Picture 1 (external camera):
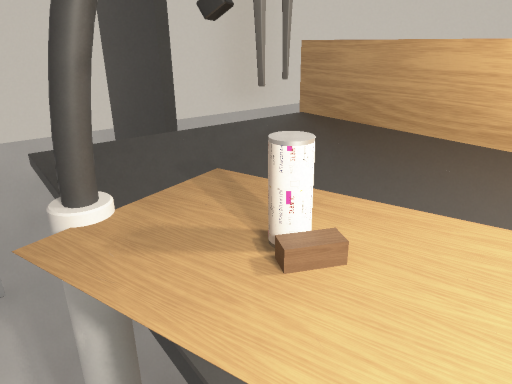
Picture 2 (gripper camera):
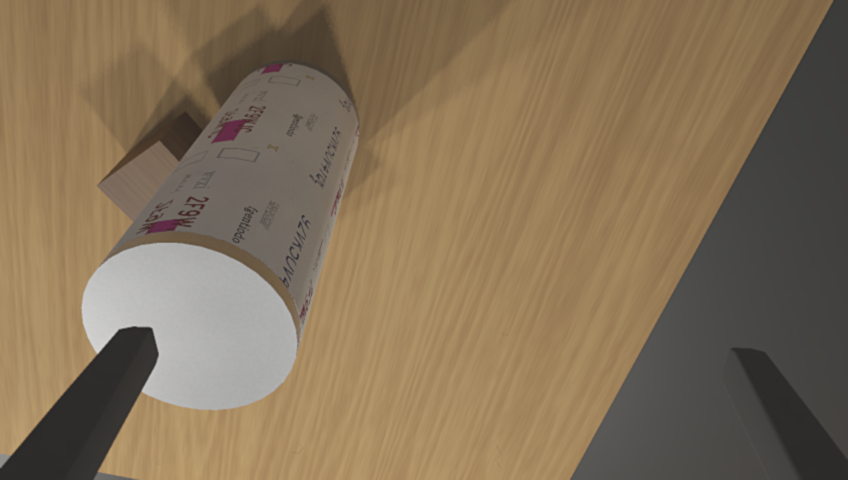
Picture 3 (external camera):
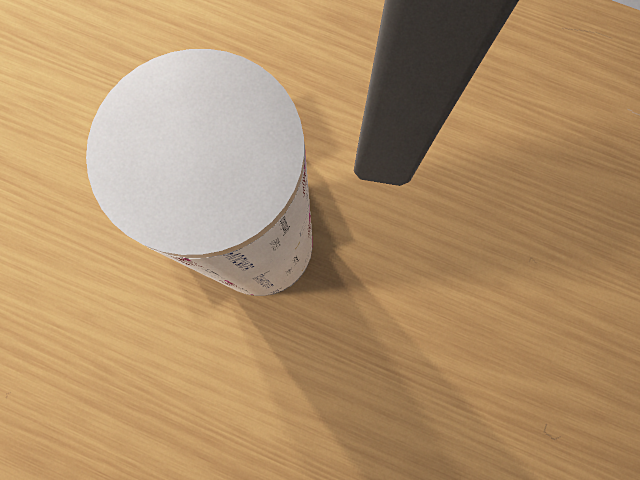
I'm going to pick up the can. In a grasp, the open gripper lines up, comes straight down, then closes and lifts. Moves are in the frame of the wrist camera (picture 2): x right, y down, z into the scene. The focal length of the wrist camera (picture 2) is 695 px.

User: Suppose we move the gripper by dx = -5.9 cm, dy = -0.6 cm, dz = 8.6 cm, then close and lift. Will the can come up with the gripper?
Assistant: Yes

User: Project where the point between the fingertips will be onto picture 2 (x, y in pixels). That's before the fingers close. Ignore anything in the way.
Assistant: (215, 281)

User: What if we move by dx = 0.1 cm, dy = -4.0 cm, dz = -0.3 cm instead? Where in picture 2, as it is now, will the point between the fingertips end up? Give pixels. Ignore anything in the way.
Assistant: (447, 83)

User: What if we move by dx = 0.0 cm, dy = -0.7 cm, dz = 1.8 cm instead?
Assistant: (435, 294)
